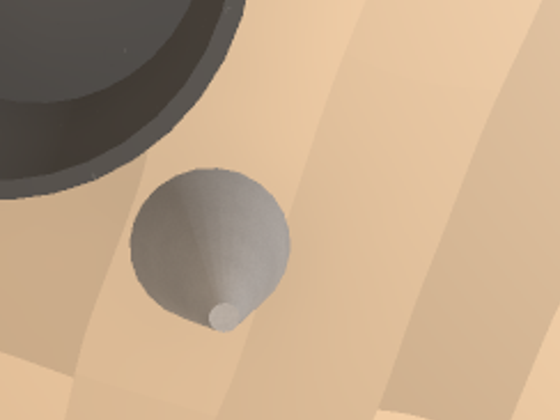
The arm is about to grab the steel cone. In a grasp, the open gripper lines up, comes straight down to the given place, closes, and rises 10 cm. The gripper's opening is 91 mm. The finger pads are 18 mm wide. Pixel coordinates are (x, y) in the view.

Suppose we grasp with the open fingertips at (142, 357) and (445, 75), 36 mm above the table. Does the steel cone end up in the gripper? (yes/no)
yes
